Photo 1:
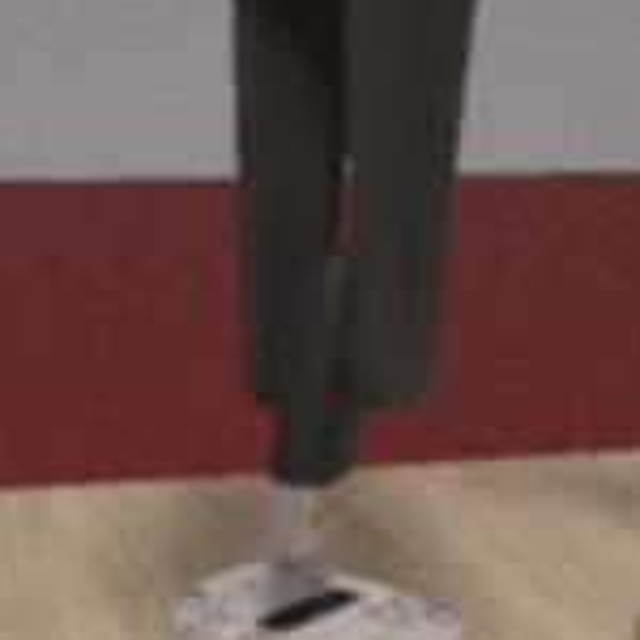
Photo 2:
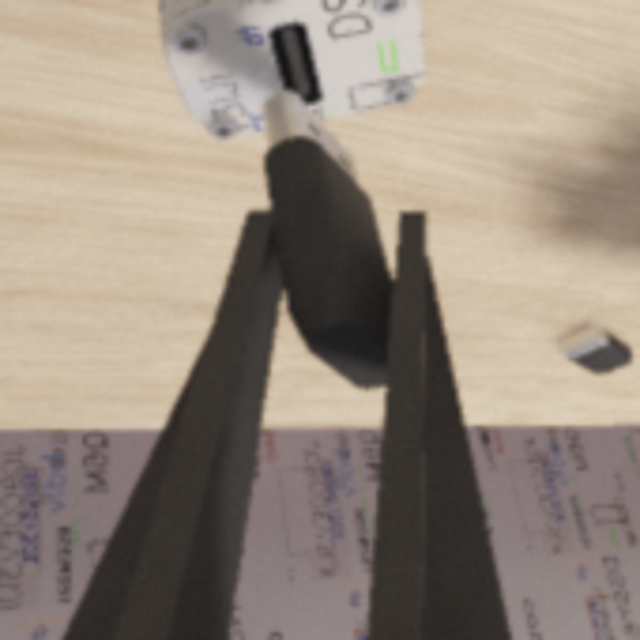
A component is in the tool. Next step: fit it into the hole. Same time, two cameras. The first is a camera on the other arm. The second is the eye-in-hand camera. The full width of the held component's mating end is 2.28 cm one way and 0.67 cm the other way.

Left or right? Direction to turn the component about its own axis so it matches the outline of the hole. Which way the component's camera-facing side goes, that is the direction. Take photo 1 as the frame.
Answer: left
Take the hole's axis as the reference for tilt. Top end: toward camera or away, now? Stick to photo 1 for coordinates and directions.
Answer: away
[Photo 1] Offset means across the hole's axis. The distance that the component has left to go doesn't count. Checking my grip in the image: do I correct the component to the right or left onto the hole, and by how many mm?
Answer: Right, 2.2 mm
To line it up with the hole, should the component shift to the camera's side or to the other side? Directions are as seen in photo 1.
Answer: the other side
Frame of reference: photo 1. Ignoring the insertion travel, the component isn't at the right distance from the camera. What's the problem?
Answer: It's too close to the camera.
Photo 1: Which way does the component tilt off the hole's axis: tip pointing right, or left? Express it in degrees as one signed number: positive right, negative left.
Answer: -7
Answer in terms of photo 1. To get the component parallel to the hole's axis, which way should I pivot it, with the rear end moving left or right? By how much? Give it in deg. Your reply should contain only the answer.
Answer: left, 7 degrees
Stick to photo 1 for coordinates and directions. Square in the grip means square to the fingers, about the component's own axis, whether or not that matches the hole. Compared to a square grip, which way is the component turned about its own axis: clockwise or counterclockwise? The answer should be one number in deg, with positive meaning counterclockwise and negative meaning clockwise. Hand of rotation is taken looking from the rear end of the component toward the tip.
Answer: 26
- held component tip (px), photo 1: [300, 541]
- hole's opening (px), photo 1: [310, 609]
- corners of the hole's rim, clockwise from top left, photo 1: [249, 623], [336, 585], [368, 597], [281, 635]
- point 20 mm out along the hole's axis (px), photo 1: [315, 498]
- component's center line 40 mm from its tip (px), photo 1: [340, 301]
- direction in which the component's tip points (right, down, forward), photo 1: [-0.15, 0.94, 0.30]
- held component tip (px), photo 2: [308, 134]
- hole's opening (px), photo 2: [297, 66]
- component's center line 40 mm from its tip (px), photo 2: [347, 314]
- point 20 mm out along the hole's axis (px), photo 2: [312, 153]
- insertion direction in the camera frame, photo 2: [-0.22, -0.81, 0.54]
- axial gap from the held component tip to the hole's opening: 13.2 mm
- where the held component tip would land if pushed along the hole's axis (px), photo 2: [298, 78]
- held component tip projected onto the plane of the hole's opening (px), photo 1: [297, 614]
